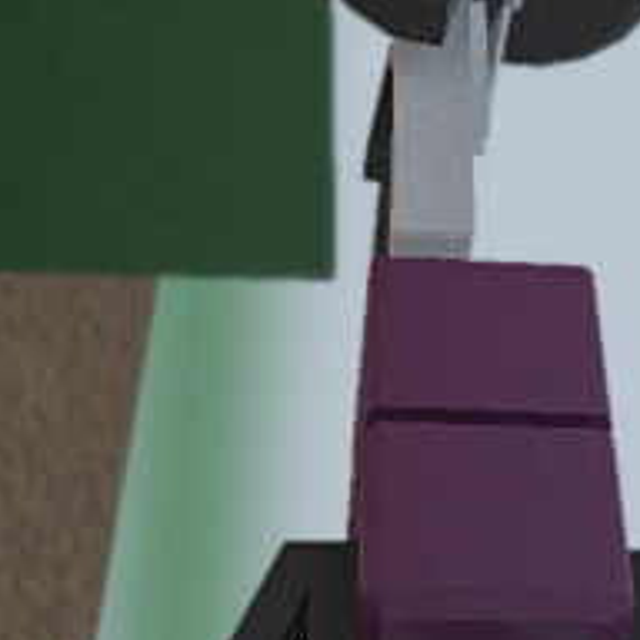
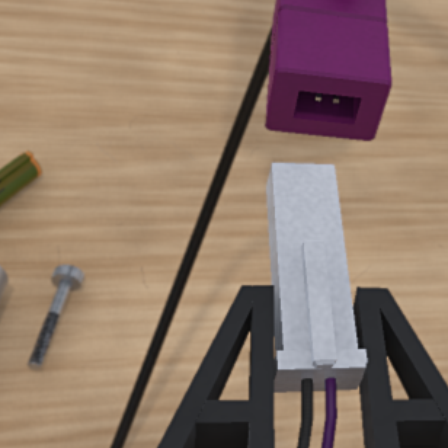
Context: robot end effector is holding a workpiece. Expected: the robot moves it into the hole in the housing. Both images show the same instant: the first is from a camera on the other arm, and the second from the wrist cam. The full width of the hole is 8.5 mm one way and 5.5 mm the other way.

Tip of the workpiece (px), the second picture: (299, 174)
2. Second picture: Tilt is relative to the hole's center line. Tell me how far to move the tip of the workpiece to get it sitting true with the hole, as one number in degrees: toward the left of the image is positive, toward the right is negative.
-6°
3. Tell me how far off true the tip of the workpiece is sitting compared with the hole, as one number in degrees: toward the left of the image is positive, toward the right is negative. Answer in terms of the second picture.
6°
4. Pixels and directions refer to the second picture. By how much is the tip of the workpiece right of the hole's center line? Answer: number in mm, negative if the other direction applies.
-3
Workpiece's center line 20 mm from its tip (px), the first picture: (430, 70)
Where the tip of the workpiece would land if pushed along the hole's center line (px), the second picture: (301, 114)
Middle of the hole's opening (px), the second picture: (327, 108)
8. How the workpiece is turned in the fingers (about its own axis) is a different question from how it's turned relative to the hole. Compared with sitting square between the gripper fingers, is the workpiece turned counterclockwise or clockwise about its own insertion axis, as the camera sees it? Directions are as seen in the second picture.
Clockwise
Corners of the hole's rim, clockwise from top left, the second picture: (298, 90), (361, 97), (354, 124), (293, 118)
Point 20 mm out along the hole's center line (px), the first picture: (461, 146)
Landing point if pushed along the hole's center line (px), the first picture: (433, 395)
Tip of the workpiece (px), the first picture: (430, 278)
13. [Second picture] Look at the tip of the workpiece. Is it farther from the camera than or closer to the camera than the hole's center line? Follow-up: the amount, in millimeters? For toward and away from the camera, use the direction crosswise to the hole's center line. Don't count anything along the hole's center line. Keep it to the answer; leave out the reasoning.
Farther, 1 mm
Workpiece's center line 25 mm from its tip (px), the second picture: (317, 361)
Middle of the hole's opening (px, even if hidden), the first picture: (469, 357)
